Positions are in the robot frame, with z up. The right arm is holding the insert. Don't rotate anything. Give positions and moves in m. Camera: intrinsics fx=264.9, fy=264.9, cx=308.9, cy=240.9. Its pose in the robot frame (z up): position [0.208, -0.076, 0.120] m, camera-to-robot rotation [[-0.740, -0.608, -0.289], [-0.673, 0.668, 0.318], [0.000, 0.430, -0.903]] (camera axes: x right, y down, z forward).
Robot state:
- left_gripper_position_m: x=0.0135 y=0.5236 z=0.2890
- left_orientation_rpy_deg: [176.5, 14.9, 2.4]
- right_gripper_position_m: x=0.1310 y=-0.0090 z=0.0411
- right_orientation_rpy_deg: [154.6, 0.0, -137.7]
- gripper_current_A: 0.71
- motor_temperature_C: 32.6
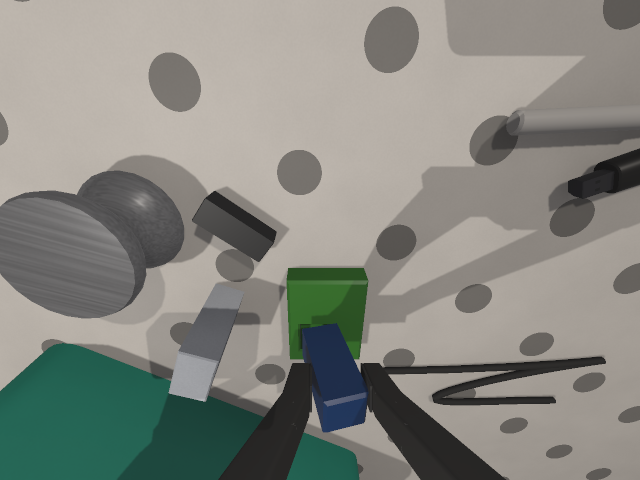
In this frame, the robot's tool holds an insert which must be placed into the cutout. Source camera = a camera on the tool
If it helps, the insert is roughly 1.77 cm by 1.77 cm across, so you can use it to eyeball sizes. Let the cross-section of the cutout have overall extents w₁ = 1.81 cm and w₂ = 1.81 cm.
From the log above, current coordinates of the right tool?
x=0.1310 y=-0.0090 z=0.0411

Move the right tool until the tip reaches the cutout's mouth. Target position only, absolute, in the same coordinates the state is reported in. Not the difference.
x=0.1276 y=-0.0040 z=0.0354
